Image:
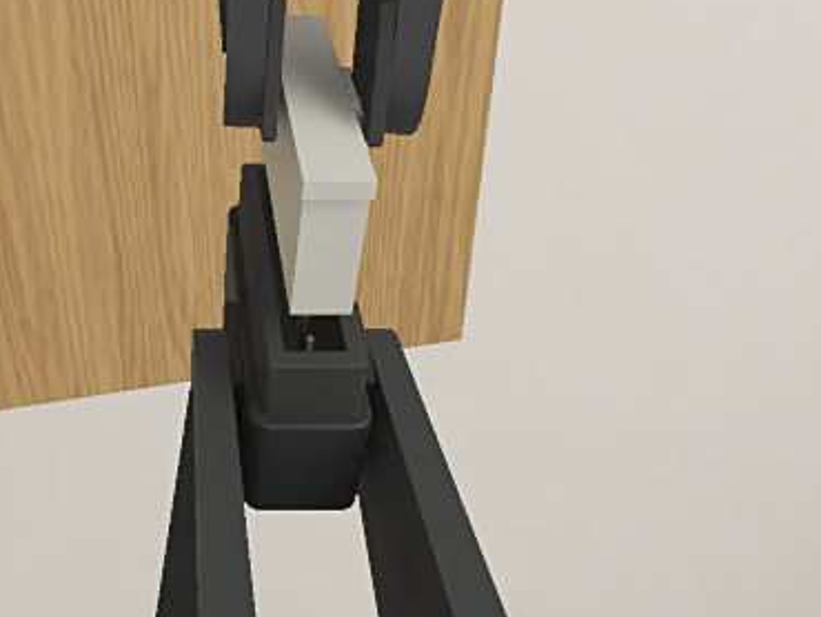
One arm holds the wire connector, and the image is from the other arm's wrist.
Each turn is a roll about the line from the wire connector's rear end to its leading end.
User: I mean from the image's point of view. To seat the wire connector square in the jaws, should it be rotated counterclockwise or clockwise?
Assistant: Clockwise
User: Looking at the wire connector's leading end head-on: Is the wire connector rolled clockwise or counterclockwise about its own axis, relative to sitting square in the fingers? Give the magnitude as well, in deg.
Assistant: Clockwise, 5°
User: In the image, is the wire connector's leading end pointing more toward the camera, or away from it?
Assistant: Away
